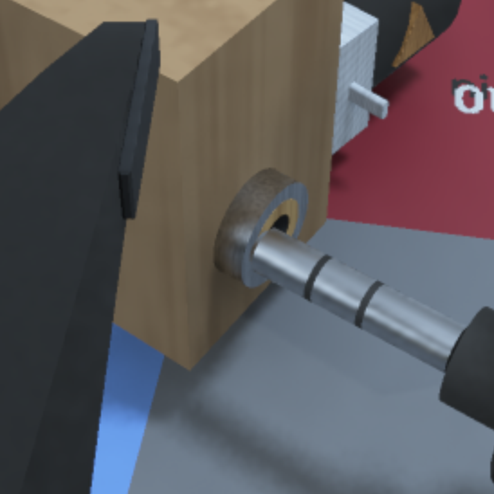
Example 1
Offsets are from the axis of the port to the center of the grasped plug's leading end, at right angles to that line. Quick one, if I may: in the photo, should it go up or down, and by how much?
Up, 2.5 mm

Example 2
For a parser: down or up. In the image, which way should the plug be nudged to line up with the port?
up

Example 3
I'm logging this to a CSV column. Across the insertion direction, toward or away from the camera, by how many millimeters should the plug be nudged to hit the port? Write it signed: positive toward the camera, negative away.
-8.6

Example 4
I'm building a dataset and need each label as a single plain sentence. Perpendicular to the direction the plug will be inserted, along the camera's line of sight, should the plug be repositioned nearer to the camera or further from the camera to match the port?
It should be repositioned further from the camera.
